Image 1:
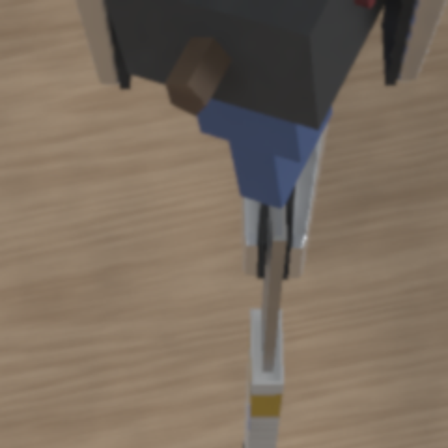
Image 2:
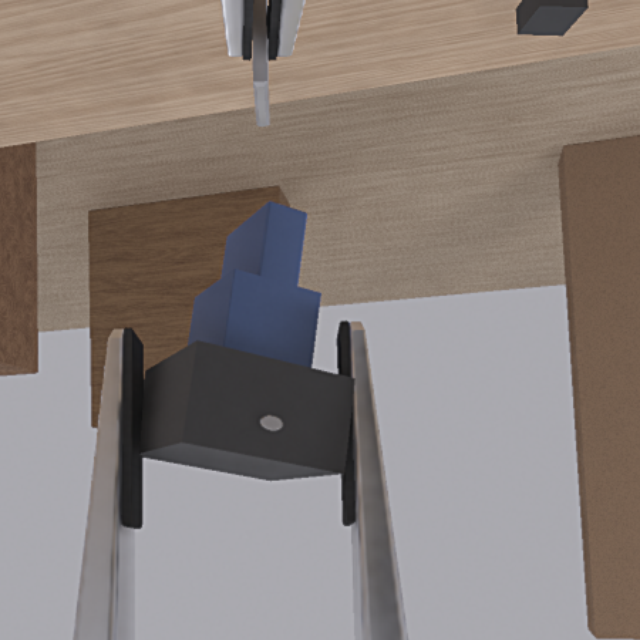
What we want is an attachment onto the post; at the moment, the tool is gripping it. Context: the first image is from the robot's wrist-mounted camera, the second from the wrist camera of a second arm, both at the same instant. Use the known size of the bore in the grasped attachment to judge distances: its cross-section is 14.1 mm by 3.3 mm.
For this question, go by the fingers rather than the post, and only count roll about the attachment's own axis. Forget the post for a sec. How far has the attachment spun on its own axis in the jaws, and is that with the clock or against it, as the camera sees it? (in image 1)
27 degrees with the clock

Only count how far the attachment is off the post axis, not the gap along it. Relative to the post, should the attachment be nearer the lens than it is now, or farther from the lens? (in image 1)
Farther

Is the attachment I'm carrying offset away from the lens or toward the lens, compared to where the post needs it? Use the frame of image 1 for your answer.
It's offset toward the lens.

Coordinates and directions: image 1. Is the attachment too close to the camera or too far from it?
Too close

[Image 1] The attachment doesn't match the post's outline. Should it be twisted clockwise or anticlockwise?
anticlockwise

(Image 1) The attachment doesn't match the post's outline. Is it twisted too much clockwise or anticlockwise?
clockwise

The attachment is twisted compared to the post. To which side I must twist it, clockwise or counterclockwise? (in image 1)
Counterclockwise

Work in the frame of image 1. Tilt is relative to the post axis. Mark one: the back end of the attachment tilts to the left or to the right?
left
